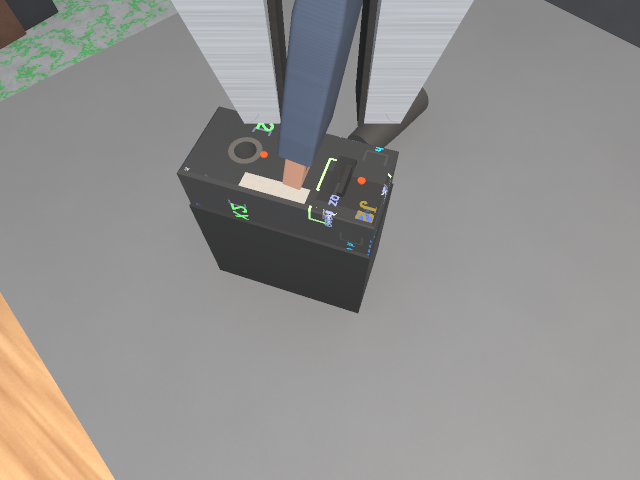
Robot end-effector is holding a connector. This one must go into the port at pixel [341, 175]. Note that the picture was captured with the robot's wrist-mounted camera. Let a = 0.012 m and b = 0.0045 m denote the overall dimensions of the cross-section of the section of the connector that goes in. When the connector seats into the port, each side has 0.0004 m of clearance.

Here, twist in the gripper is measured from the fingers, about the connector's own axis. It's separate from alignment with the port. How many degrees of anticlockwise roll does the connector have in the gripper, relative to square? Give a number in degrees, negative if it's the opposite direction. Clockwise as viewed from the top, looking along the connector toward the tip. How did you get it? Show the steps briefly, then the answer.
Across its tip, its midline runs from (290, 164) to (308, 171)
Square in the fingers, that would run from (290, 167) to (308, 168)
So it's rolled about 19° clockwise
So: -19
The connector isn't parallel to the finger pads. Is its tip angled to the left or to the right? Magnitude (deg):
9 degrees left
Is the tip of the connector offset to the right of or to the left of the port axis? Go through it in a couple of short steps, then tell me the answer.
Tip at (299, 168), port at (341, 175)
Gap along the axis ≈ 8.1 mm
Pushed straight in, it lands at (300, 188)
Its miss has a component of 40.4 px to the left
Scale that way ≈ 3.87 px/mm
Offset = 40.4 / 3.87 = 10.4 mm
So: Left
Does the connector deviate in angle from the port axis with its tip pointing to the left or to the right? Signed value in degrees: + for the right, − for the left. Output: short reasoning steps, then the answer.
Tip at (299, 168)
30 mm back along its center line: (317, 71)
If it were straight, that would be at (291, 62)
The difference has a component of 26.2 px to the right
At about 5.6 px/mm, that's 26.2 / 5.6 = 4.7 mm
Its top leans asin(4.7 / 30) = 9° that way, so its tip points to the left
So: -9
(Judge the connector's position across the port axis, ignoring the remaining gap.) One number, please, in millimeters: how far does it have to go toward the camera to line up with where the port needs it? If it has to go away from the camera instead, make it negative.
-3.9 mm
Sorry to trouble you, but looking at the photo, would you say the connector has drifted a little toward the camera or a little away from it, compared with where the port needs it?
toward
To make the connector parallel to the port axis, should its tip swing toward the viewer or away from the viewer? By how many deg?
4 degrees toward
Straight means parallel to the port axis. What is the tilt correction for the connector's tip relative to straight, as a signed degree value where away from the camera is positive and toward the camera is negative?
-4°
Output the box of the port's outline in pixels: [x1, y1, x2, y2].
[323, 155, 357, 197]
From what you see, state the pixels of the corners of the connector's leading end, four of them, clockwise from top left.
(299, 146), (316, 152), (299, 190), (281, 184)
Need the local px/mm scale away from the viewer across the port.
3.1
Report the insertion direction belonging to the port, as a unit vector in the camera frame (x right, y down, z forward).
[0.00, 0.49, 0.87]
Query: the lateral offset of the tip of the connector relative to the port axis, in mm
11.1
